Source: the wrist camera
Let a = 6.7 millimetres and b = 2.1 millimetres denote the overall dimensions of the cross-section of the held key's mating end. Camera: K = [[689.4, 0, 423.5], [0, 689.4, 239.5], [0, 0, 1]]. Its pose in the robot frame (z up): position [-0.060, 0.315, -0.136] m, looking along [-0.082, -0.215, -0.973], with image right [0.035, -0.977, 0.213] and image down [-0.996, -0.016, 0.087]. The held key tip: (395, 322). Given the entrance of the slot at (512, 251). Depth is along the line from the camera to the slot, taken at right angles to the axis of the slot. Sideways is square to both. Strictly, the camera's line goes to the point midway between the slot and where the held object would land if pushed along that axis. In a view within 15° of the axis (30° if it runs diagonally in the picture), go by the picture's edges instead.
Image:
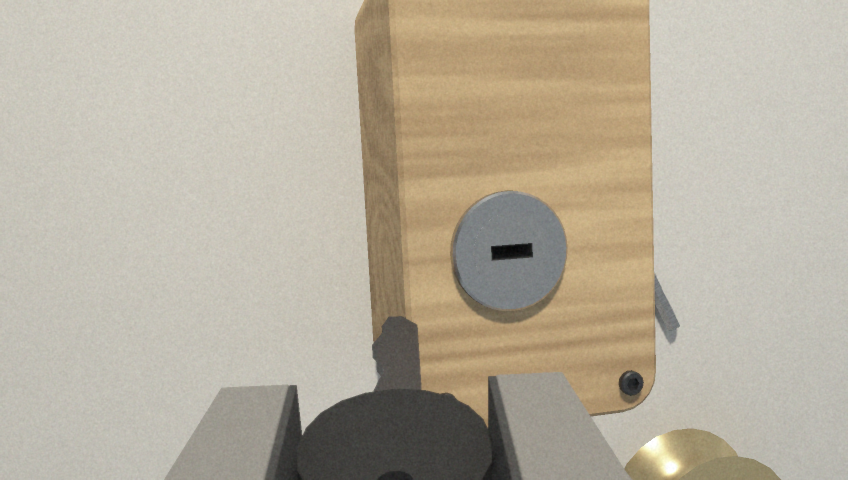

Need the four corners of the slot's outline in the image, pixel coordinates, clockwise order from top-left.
(490, 246), (532, 242), (532, 257), (491, 260)

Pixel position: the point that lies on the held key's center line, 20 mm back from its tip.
(395, 396)

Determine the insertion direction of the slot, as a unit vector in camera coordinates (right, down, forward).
[-0.21, -0.09, 0.97]

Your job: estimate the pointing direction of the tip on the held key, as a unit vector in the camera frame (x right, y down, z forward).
[-0.04, -0.36, 0.93]

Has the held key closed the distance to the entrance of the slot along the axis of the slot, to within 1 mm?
Yes

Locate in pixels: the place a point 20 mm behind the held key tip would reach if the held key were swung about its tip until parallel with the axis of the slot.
(422, 354)

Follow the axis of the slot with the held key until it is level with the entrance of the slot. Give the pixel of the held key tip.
(394, 321)

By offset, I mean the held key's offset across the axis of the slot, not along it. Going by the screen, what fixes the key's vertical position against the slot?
Bring it higher

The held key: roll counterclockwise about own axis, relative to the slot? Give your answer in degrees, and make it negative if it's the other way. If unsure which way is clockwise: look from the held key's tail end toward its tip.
1

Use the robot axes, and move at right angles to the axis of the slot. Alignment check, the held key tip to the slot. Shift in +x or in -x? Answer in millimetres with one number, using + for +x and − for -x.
11

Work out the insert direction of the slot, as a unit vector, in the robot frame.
[0.00, 0.00, -1.00]

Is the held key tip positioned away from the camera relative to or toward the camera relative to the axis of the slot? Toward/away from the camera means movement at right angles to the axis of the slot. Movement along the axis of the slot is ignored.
Toward

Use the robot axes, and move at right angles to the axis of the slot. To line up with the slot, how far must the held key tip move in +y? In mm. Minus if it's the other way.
-19

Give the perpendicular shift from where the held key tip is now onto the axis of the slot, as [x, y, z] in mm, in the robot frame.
[11.1, -18.6, 0.0]

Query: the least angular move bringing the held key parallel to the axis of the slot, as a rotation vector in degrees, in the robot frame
[9, 16, 0]

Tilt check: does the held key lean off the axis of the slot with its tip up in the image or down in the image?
Up

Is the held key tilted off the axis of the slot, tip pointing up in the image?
Yes
